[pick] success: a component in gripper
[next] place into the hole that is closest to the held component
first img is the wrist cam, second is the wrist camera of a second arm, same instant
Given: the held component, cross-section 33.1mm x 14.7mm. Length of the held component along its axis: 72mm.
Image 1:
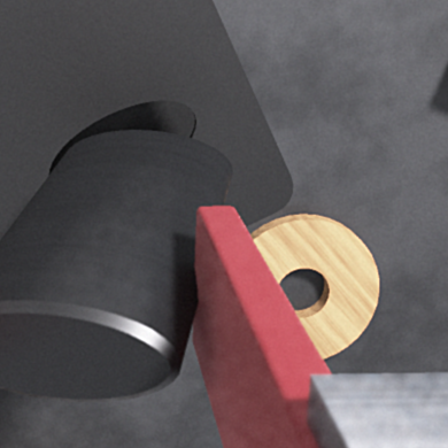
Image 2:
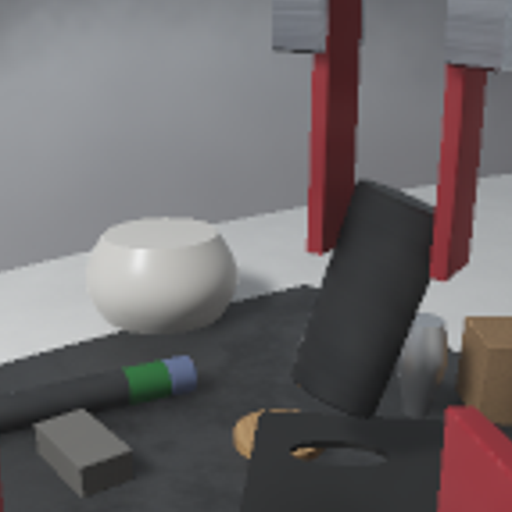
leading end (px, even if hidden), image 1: (148, 164)
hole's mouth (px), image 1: (122, 149)
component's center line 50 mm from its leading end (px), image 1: (90, 278)
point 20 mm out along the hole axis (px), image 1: (127, 171)
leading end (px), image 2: (330, 396)
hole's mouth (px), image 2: (339, 453)
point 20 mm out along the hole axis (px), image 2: (343, 402)
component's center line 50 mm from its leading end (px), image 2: (381, 262)
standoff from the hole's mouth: 22.1 mm
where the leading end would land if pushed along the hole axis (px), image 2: (326, 452)
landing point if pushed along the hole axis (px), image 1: (140, 140)

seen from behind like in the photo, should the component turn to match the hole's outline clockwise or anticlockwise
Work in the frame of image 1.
anticlockwise

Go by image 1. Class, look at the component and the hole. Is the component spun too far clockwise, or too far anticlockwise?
clockwise

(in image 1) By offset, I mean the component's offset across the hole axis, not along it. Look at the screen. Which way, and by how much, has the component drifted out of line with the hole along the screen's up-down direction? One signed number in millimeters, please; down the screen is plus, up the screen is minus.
-2.0 mm

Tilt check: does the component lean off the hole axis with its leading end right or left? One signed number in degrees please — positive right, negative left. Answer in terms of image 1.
14

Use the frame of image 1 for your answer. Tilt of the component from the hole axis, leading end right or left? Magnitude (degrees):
right, 14°

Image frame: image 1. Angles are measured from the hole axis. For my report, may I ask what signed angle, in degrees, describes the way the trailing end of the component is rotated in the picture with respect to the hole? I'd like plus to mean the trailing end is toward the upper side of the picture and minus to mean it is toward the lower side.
-7°

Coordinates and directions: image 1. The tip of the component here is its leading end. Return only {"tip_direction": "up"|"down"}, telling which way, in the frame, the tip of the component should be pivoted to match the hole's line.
{"tip_direction": "down"}

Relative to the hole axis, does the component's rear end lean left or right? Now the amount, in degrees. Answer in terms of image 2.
right, 16°

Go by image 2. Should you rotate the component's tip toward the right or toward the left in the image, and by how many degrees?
Toward the right, 16°
